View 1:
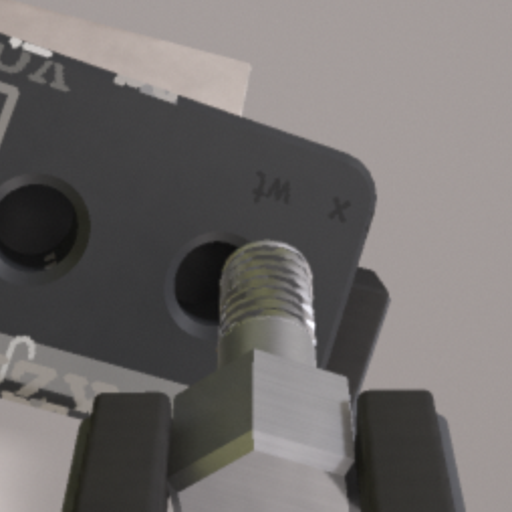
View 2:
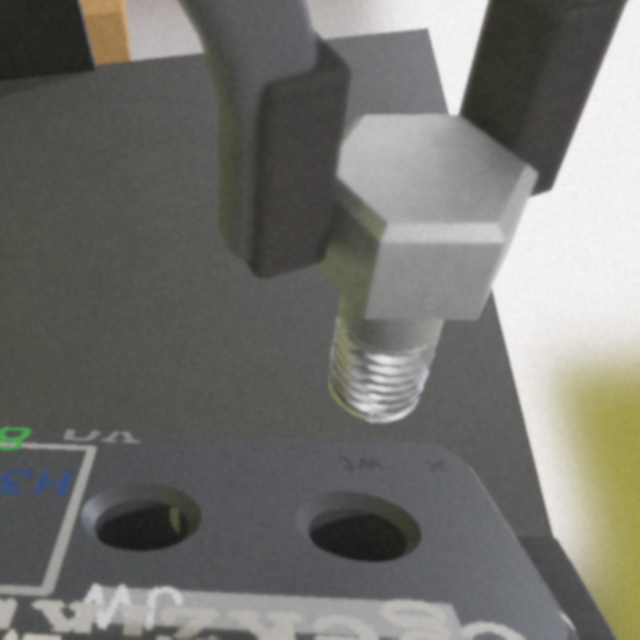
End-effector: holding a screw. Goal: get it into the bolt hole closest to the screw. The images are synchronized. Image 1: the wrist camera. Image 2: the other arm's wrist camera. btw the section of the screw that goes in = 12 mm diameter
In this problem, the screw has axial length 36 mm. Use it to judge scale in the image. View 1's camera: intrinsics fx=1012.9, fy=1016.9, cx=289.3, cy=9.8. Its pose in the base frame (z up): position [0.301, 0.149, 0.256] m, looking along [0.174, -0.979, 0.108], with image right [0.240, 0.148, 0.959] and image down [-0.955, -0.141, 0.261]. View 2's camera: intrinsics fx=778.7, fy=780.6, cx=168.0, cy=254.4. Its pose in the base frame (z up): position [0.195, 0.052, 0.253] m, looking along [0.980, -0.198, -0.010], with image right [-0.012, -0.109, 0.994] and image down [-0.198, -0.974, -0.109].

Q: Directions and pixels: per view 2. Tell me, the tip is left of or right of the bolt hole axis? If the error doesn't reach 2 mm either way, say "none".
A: none
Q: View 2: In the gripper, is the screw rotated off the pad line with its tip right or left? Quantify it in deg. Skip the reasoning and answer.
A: 0°
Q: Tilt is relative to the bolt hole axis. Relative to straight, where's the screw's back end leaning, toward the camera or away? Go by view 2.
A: It's leaning toward the camera.
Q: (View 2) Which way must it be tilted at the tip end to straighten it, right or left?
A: right
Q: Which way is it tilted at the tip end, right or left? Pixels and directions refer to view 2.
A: left
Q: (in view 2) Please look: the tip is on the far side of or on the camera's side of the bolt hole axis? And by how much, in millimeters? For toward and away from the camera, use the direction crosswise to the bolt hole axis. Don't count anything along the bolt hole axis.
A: 6 mm to the far side
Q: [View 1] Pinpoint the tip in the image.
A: (266, 274)
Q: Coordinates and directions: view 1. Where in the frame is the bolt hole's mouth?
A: (217, 285)
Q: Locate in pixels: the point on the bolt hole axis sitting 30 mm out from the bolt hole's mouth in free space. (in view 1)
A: (264, 335)
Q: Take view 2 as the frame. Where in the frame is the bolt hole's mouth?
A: (357, 524)
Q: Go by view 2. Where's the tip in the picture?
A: (372, 385)
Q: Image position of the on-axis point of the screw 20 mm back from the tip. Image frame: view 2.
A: (398, 280)
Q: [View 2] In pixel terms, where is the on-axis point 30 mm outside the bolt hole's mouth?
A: (375, 299)
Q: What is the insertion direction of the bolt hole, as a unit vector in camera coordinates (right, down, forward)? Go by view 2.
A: [-0.01, 0.97, 0.24]
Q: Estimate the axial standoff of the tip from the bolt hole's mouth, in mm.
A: 17
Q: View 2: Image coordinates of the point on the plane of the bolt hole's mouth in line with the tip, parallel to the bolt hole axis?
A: (363, 501)
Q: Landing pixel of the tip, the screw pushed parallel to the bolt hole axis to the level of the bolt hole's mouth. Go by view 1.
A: (240, 253)
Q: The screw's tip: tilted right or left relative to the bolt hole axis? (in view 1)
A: Right
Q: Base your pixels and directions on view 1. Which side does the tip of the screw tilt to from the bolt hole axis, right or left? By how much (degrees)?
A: 11° right
